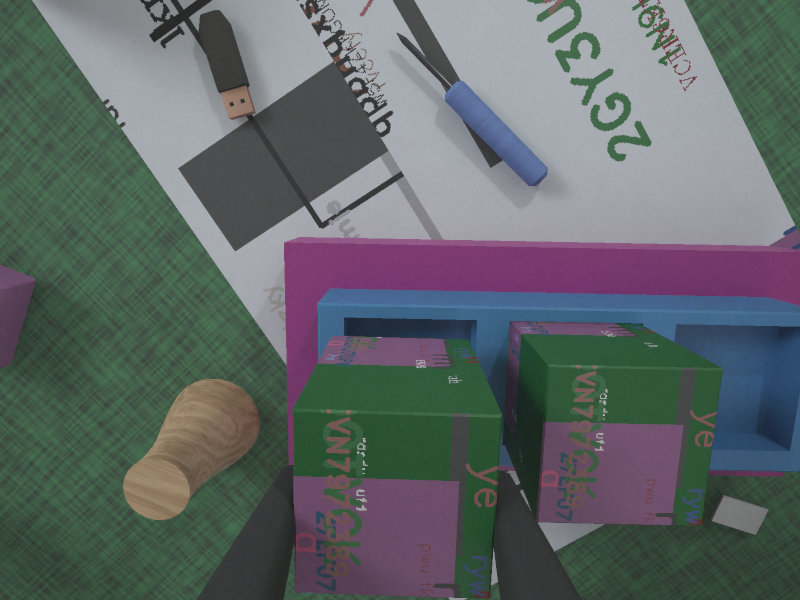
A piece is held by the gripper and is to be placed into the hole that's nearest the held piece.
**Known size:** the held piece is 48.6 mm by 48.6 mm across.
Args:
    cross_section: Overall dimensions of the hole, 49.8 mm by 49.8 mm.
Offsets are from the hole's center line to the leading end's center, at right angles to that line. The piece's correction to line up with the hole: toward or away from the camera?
Toward
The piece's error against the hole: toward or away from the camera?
Away
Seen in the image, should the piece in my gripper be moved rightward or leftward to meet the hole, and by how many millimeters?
Rightward, 4 mm
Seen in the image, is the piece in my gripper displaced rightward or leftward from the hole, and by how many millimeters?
Leftward, 4 mm
